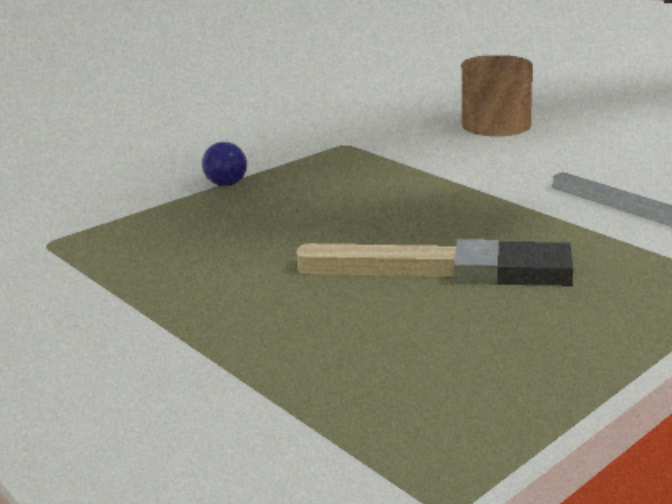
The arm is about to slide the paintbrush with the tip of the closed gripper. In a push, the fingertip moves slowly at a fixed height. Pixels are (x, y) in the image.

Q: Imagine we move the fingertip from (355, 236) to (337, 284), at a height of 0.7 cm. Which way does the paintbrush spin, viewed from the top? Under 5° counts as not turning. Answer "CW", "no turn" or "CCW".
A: CCW

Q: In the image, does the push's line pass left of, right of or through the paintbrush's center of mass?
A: Left of it

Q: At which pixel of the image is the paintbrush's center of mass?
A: (452, 261)
